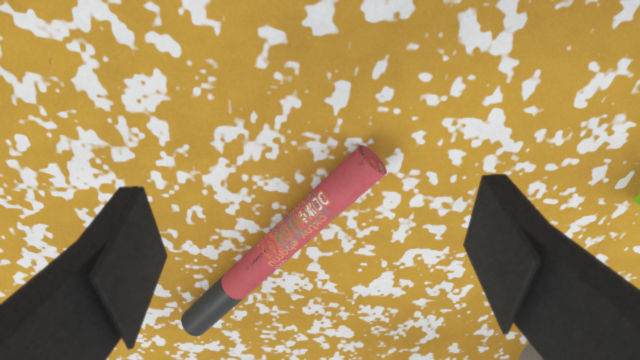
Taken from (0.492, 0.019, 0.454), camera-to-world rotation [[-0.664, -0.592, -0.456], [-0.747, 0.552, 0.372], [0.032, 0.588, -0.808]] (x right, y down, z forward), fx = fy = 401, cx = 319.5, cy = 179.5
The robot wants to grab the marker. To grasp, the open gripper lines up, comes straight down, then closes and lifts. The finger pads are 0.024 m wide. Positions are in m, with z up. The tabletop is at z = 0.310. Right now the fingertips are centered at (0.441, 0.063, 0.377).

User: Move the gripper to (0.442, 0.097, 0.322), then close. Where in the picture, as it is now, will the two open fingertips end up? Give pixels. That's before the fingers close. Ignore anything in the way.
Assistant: (145, 170) and (347, 163)

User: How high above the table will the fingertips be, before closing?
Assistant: 0.012 m

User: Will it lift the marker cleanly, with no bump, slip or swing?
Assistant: No.
